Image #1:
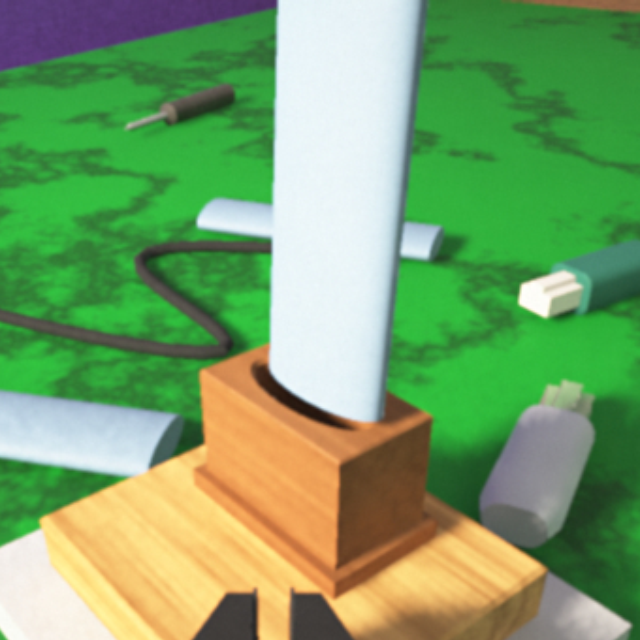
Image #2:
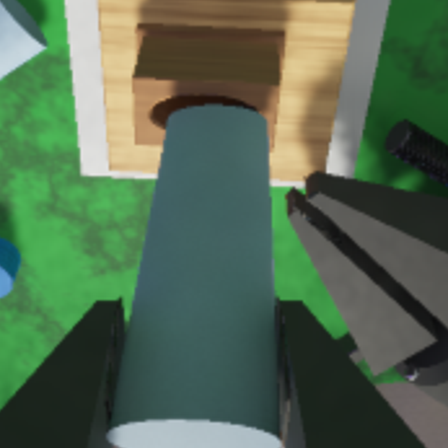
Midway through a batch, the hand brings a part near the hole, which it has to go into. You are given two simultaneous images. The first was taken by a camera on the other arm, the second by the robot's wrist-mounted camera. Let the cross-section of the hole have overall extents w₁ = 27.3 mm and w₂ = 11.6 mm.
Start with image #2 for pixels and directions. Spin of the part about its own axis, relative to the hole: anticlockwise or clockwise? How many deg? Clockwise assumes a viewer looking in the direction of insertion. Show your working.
Across its leading end, its midline runs from (169, 120) to (266, 123)
Matched to the hole, that would run from (169, 119) to (266, 124)
So it's rolled about 2° anticlockwise
Answer: anticlockwise, 2°
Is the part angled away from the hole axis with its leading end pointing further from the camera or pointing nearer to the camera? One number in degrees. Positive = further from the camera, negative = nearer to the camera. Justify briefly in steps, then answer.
Leading end at (217, 122)
50 mm back along its center line: (207, 254)
If it were straight, that would be at (208, 263)
The difference has a component of 9.2 px nearer to the camera
At about 3.74 px/mm, that's 9.2 / 3.74 = 2.5 mm
Its tail end leans asin(2.5 / 50) = 3° that way, so its leading end points further from the camera
Answer: 3
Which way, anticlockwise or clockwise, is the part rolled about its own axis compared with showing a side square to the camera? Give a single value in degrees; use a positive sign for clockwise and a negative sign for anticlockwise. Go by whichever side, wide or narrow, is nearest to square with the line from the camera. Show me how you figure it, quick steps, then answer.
Across its leading end, its midline runs from (169, 120) to (266, 123)
Square to the camera, that would run from (169, 118) to (266, 125)
So it's rolled about 3° anticlockwise
Answer: -3
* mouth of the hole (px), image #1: (311, 391)
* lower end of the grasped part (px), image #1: (324, 389)
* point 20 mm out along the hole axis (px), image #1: (313, 280)
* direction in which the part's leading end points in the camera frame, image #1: [-0.03, 0.83, 0.55]
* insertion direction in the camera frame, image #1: [0.01, 0.81, 0.58]
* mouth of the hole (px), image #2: (205, 116)
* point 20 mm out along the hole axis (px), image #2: (200, 163)
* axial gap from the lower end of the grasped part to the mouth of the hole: 1.9 mm
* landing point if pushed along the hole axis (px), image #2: (217, 117)
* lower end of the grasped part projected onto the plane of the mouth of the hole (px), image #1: (324, 399)
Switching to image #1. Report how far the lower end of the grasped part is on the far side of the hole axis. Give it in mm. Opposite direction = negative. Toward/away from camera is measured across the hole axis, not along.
-2.5
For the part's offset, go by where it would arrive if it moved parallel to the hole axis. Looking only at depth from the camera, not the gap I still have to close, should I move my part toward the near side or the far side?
Toward the far side.
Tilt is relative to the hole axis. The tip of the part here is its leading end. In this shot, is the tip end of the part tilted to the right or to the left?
It's tilted to the left.
